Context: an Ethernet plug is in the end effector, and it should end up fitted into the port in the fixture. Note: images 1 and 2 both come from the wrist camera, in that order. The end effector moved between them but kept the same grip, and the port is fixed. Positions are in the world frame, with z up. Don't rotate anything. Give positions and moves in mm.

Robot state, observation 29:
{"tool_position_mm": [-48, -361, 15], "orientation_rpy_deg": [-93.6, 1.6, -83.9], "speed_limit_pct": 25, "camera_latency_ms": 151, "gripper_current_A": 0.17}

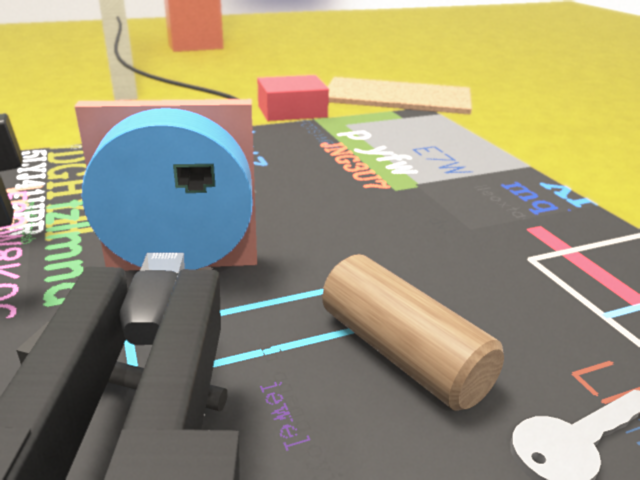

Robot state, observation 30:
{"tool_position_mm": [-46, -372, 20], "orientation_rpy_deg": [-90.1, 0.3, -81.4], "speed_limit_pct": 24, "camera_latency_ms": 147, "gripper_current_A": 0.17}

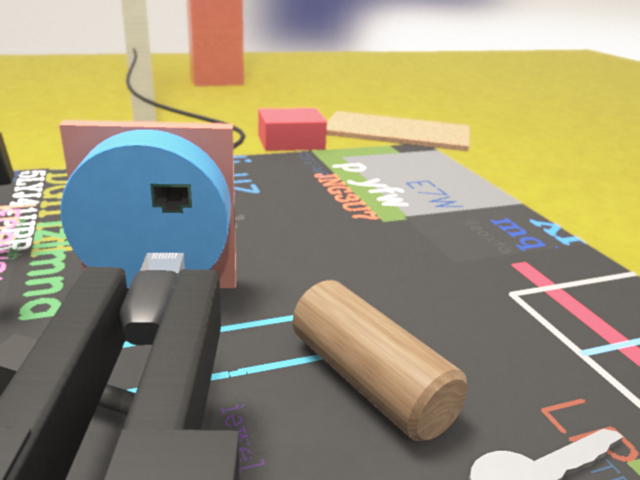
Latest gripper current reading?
0.17 A

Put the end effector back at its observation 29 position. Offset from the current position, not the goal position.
[-2, 11, -5]

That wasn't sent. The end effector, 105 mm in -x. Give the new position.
[-151, -372, 20]
